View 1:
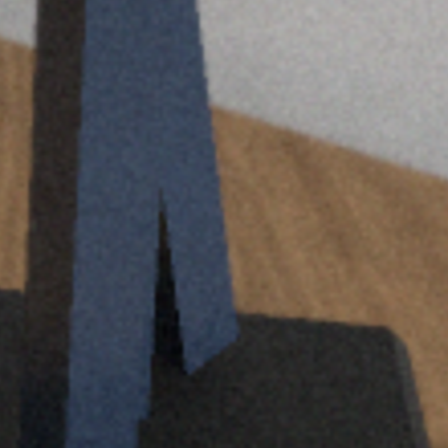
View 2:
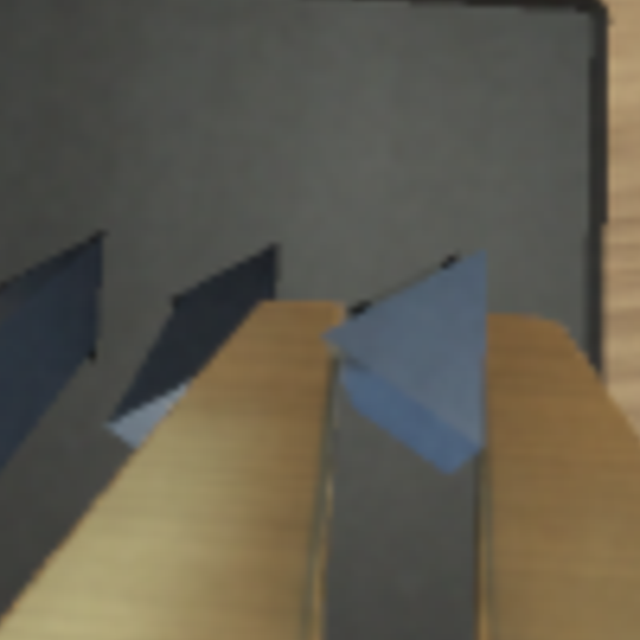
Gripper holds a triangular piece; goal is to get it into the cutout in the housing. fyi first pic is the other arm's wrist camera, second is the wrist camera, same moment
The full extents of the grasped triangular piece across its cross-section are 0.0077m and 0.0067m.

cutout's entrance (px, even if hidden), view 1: (110, 352)
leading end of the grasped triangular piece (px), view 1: (189, 351)
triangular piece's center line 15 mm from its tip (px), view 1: (166, 174)
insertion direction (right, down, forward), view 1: [-0.03, 0.98, 0.20]
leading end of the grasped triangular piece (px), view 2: (418, 413)
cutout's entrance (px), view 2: (418, 317)
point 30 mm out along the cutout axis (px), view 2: (437, 375)
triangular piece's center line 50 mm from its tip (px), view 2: (424, 375)
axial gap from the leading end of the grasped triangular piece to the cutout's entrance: 0.7 mm
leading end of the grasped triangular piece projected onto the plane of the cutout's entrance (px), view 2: (418, 411)
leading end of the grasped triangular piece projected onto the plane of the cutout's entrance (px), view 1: (189, 359)
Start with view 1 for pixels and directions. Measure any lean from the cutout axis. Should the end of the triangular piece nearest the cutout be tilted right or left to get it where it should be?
left
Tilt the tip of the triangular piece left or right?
Left
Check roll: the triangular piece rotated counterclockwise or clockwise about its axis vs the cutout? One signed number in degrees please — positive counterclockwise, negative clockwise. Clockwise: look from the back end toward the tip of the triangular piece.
0
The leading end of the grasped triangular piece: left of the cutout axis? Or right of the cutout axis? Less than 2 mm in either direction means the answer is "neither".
right
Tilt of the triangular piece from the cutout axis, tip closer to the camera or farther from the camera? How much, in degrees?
farther, 2 degrees
